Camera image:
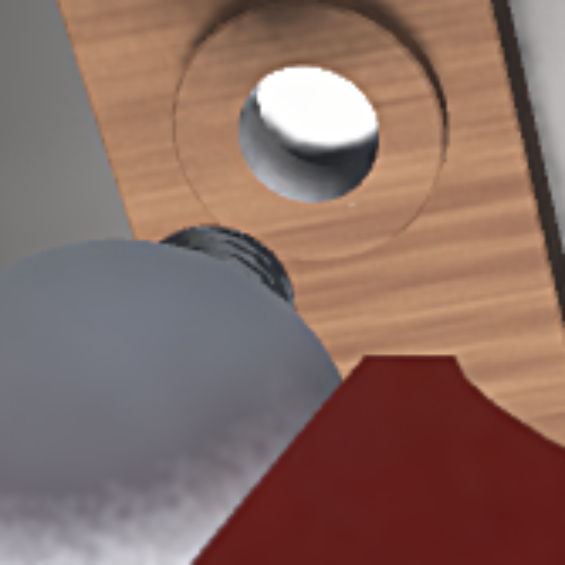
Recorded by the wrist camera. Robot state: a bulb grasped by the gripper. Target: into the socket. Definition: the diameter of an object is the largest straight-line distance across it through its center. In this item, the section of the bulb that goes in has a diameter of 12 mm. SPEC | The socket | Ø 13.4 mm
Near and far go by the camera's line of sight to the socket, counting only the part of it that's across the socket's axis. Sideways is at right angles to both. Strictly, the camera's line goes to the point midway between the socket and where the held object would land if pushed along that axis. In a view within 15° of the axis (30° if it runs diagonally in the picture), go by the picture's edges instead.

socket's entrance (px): [308, 136]
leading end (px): [216, 297]
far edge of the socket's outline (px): [278, 193]
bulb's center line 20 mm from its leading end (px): [155, 413]
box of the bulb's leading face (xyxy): [137, 223, 295, 368]
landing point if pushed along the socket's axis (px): [304, 131]
